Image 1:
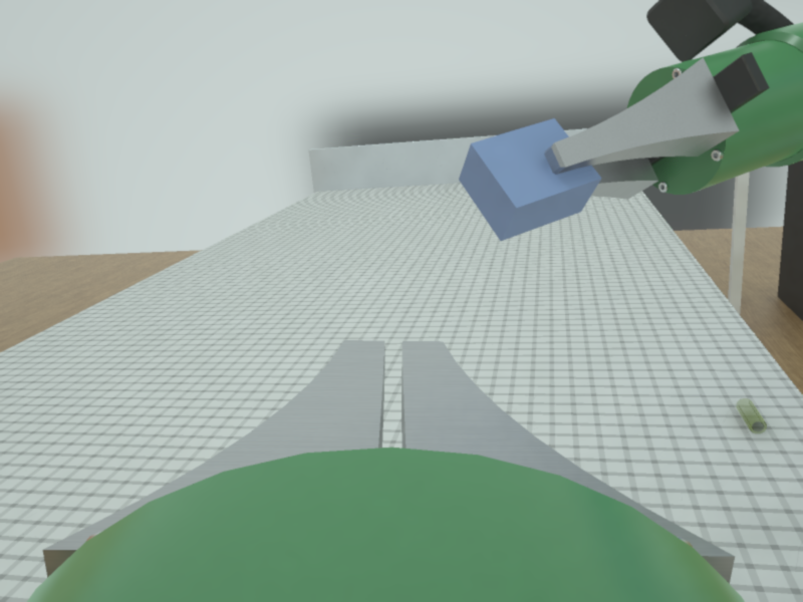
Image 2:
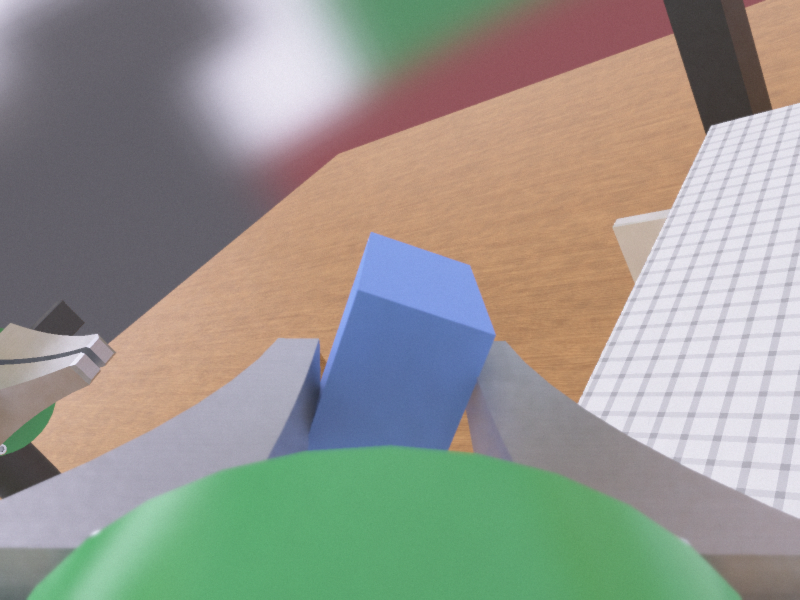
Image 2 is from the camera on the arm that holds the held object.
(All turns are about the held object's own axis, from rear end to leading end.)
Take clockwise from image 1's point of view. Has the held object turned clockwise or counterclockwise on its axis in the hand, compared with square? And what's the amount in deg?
counterclockwise, 18°

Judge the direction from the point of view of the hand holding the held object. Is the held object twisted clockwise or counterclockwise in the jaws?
clockwise
